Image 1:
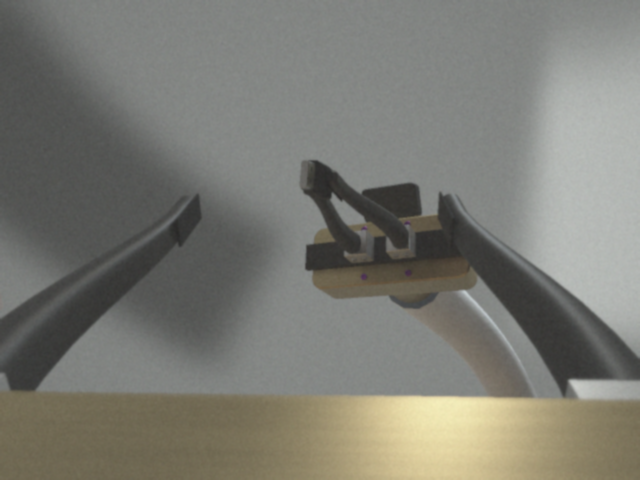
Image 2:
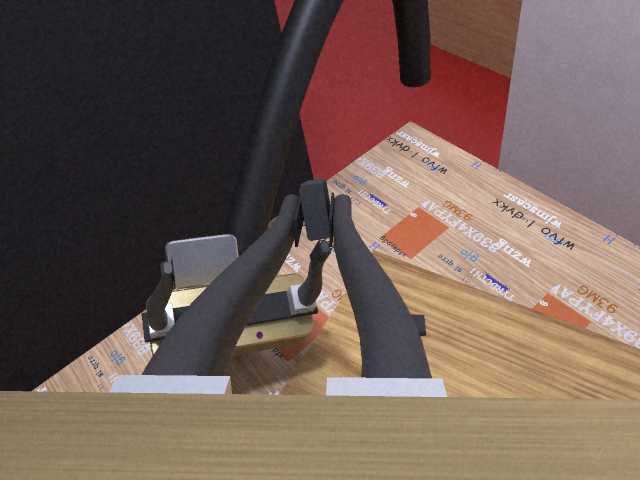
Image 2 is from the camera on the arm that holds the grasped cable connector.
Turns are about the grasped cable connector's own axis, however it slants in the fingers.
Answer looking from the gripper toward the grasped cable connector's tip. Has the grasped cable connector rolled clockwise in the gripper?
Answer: No

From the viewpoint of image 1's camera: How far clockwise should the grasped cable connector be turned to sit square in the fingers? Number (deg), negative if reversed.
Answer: -9

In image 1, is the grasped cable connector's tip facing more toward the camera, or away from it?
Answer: Toward

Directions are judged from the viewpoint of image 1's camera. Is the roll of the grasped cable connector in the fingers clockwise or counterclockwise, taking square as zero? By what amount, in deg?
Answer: 9 degrees clockwise

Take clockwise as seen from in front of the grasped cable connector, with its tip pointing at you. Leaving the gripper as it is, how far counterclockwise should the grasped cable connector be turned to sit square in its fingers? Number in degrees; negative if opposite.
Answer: +9
